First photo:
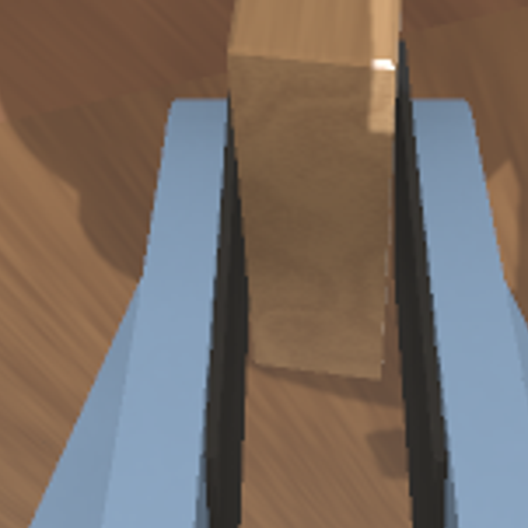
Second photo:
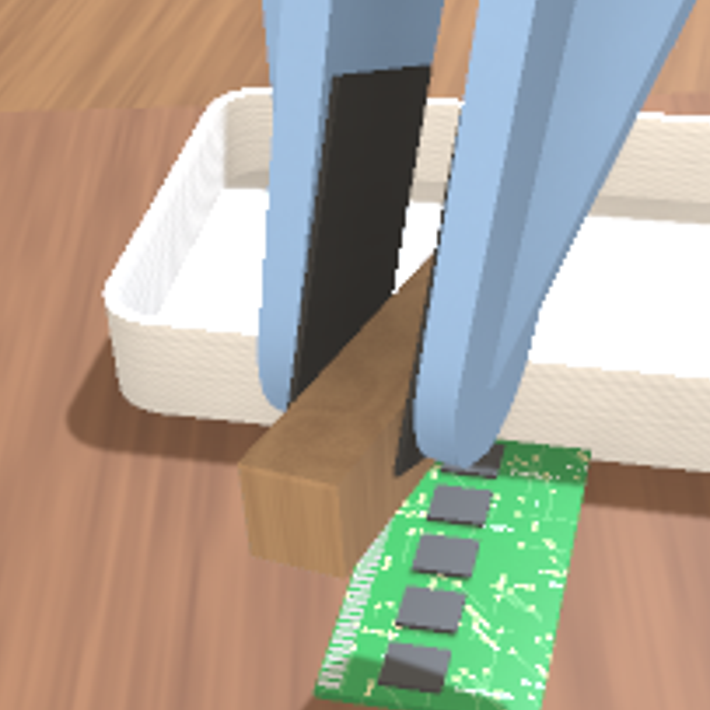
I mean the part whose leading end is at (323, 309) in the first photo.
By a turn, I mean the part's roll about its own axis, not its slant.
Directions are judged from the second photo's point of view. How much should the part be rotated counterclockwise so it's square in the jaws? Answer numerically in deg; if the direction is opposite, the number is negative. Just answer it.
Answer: -6
